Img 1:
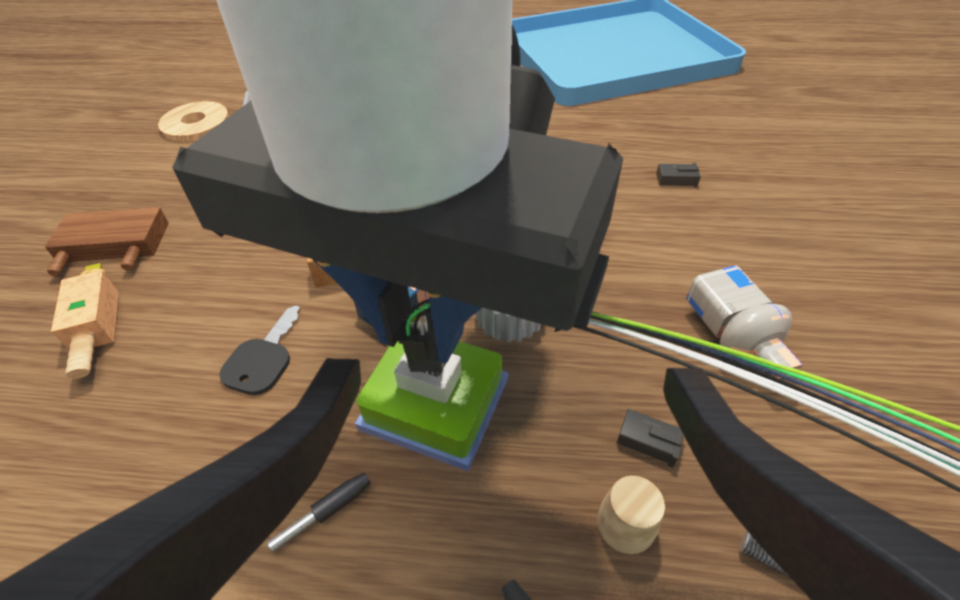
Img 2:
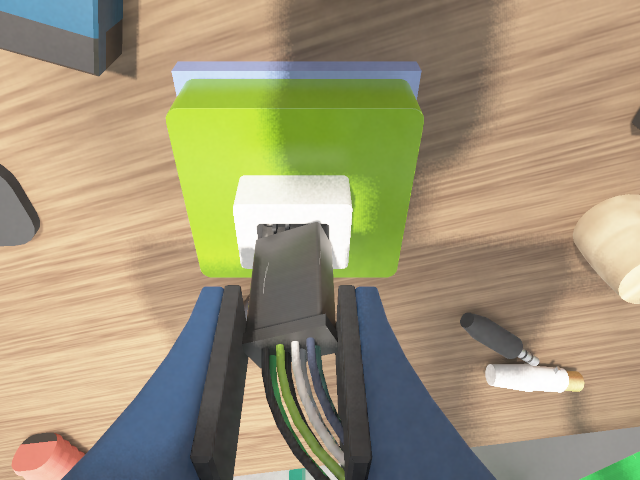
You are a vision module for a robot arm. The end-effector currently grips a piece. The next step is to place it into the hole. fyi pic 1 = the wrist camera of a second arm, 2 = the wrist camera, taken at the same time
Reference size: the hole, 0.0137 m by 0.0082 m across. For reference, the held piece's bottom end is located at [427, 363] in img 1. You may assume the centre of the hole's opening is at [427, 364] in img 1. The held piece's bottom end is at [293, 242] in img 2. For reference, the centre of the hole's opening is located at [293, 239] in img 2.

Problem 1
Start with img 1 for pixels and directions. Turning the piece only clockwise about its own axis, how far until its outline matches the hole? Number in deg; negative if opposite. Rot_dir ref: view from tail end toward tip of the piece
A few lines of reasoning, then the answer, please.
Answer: Across its tip, its midline runs from [410, 364] to [444, 362]
Matched to the hole, that would run from [412, 358] to [442, 368]
So it's rolled about 22° counterclockwise
Answer: 22
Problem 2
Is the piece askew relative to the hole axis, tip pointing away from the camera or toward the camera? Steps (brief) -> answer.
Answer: If it were straight, the piece would be seen about 36° from end-on
It's seen about 31° from end-on
Its tail end leans 36 - 31 = 5° toward the camera, so its tip points away from the camera
Answer: Away
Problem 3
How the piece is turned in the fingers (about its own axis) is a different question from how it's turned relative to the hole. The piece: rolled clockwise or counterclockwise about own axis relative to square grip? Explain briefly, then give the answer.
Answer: Across its tip, its midline runs from [410, 364] to [444, 362]
Square in the fingers, that would run from [412, 358] to [442, 368]
So it's rolled about 22° counterclockwise
Answer: Counterclockwise
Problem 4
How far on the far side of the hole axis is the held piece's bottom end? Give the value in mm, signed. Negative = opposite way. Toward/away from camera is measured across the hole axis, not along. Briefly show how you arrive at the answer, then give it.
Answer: Img 1: tip at [427, 363], hole at [427, 364]
Img 2: tip at [293, 242], hole at [293, 239]
Let g be the gap along the axis, d the offset away from img 1's camera, and s the offset to the right in img 1
s ≈ 0.0 mm
In img 1 it looks 0.3 mm out along the axis: 0.59 g + 0.81 d = 0.3
In img 2 it looks 0.5 mm out along the axis: 0.65 g - 0.62 d - 0.44 s = 0.5
Solving: g = 0.7 mm, d = -0.1 mm
Answer: -0.1
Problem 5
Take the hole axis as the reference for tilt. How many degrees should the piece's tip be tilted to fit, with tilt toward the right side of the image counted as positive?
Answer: -3°
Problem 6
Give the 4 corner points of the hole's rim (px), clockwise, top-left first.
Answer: [416, 351], [447, 361], [439, 377], [406, 367]
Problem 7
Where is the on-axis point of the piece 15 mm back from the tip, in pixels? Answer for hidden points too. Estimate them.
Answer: [422, 342]
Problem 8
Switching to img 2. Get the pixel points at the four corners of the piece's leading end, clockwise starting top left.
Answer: [254, 239], [318, 219], [332, 246], [271, 263]
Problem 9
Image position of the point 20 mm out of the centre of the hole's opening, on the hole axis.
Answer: [289, 323]
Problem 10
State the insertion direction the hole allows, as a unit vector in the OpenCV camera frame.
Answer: [0.00, -0.66, 0.75]
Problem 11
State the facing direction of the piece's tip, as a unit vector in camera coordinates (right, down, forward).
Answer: [-0.01, -0.72, 0.69]
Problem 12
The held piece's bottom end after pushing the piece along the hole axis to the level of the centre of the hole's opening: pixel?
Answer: [293, 240]
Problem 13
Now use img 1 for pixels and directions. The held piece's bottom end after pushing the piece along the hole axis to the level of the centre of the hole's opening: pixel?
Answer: [427, 364]
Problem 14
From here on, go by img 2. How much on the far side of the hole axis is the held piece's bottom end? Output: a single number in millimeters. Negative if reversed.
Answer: 0.1
